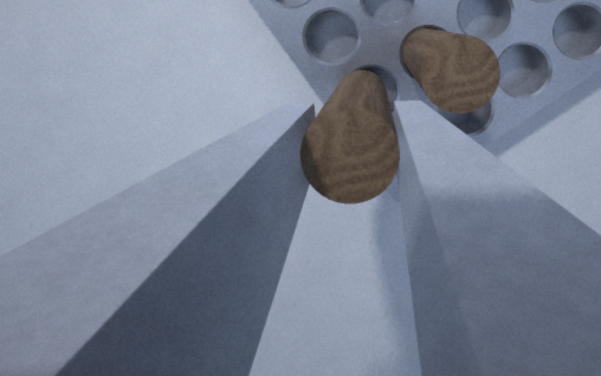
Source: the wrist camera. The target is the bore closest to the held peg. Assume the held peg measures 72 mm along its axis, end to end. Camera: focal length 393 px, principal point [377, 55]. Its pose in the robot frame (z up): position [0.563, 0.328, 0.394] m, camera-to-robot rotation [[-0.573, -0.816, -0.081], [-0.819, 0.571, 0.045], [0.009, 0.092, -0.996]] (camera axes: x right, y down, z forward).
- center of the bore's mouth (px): [371, 92]
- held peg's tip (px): [361, 95]
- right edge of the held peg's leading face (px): [387, 95]
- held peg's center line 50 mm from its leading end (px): [355, 127]
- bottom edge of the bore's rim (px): [371, 118]
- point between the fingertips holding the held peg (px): [355, 131]
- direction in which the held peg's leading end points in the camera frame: [-0.01, -0.06, 1.00]

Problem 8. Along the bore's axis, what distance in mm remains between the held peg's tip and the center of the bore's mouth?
Hard to tell when looking along the axis: probably 1 to 18 mm. A look from the side would help.
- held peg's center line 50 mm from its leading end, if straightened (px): [355, 134]
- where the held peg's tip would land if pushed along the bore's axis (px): [361, 93]

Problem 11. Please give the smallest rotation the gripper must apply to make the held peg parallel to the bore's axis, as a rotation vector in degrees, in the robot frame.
[-1, -2, 0]

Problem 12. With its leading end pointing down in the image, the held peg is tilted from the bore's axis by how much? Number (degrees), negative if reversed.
2

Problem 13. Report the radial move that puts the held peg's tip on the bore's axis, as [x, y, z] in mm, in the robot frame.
[-1.9, -3.2, 0.0]

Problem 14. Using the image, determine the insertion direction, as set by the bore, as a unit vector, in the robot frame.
[0.00, 0.00, -1.00]

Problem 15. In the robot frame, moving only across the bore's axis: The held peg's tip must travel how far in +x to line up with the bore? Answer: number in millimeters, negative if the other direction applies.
-1.9
